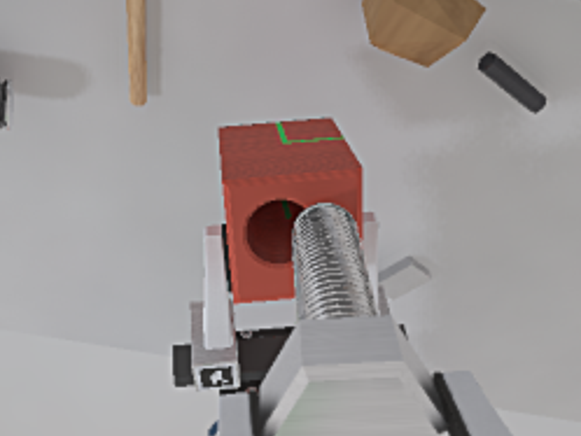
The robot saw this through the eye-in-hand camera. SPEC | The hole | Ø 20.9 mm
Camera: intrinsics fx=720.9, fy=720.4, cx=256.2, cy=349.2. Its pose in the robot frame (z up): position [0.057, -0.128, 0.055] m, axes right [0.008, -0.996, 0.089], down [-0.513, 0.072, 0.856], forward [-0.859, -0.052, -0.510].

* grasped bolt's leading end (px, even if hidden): (324, 232)
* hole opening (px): (280, 233)
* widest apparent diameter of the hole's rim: 69 px
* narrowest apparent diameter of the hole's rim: 64 px
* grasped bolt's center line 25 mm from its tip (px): (329, 268)
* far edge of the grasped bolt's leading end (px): (332, 258)
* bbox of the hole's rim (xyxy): [246, 200, 314, 265]
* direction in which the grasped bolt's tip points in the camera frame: [0.02, -0.53, 0.85]
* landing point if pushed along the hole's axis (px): (324, 231)
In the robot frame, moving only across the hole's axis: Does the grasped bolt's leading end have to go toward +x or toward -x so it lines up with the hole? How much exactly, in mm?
-x, 0.2 mm
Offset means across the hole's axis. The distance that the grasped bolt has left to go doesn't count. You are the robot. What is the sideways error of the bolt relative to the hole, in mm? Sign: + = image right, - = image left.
+12.8 mm
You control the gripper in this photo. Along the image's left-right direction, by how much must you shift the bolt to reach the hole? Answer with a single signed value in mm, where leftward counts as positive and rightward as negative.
+12.8 mm
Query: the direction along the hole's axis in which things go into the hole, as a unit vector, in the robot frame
[-0.46, -0.02, -0.89]
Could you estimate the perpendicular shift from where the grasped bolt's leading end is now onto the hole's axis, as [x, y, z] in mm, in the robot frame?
[-0.2, 13.3, -0.2]
